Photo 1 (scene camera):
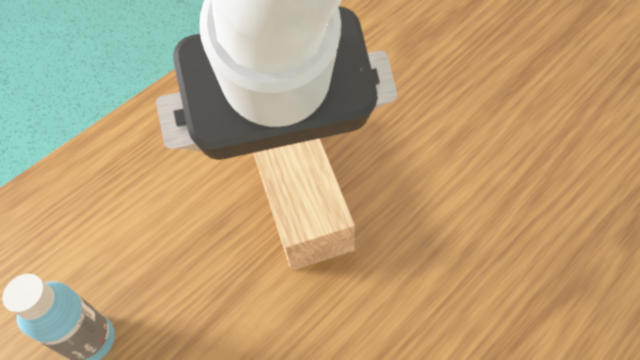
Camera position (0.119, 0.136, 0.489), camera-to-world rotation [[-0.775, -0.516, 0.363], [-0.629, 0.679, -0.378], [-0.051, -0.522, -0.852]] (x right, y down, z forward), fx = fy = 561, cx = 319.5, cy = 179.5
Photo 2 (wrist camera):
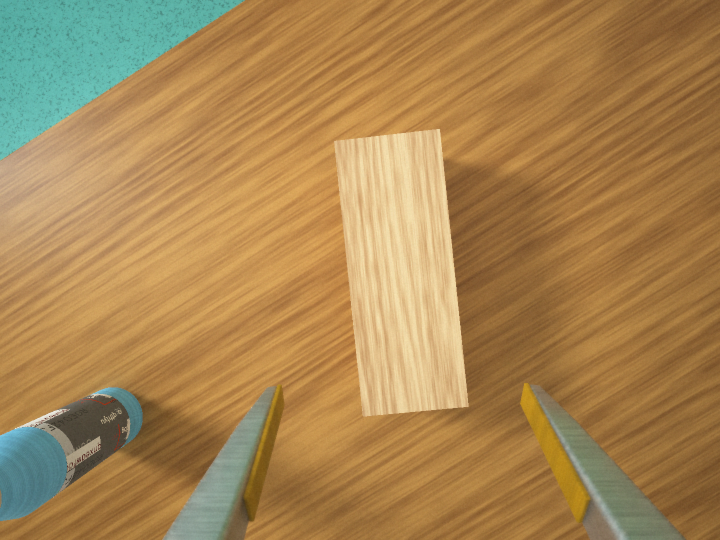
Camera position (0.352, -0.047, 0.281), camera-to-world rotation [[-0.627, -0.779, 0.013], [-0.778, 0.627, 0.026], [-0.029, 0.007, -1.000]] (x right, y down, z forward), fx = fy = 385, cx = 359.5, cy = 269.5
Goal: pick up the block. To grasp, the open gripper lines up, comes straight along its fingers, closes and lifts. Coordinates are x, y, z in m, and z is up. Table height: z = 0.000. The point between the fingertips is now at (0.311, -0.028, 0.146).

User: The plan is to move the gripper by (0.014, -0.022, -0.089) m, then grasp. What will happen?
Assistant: The fingers miss it, and close on air.

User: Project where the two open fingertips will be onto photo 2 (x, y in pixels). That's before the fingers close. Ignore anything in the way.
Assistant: (332, 301) and (476, 299)

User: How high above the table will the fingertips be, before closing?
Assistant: 0.057 m
